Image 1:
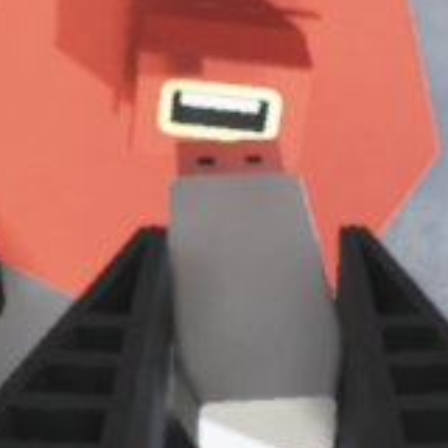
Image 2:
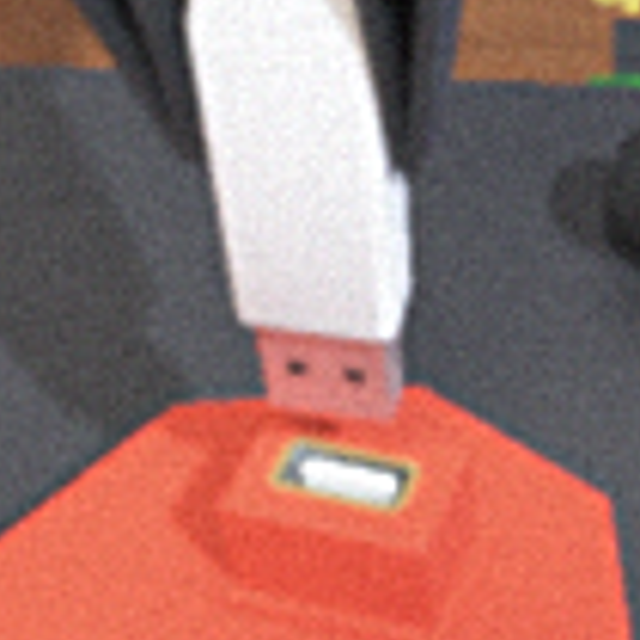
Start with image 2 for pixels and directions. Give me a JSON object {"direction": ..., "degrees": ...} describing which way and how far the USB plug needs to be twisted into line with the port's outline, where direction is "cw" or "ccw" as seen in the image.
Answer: {"direction": "cw", "degrees": 8}

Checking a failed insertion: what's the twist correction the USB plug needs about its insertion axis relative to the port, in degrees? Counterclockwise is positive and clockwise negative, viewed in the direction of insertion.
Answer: -8°

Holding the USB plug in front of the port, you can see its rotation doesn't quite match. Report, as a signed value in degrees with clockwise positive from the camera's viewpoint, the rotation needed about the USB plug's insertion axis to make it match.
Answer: +8 degrees

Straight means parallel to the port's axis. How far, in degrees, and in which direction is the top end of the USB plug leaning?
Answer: 2° to the right

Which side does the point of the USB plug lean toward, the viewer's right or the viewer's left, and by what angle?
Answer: The viewer's left, 2°
